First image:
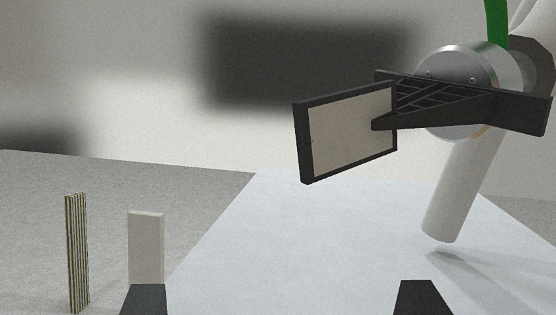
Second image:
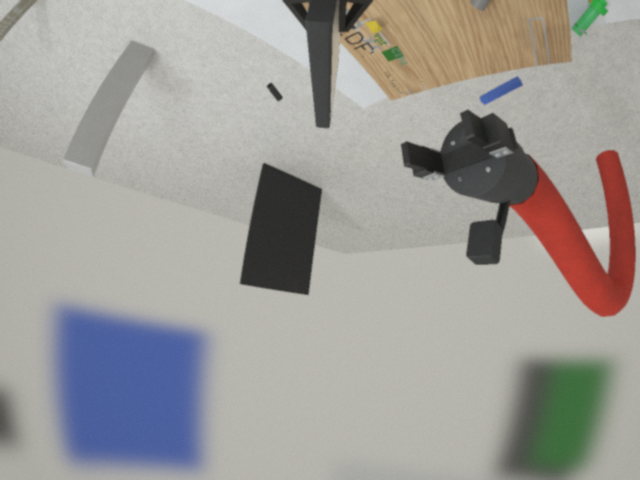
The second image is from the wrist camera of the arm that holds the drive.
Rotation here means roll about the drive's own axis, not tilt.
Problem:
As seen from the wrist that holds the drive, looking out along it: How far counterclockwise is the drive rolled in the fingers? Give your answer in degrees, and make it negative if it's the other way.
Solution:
-7
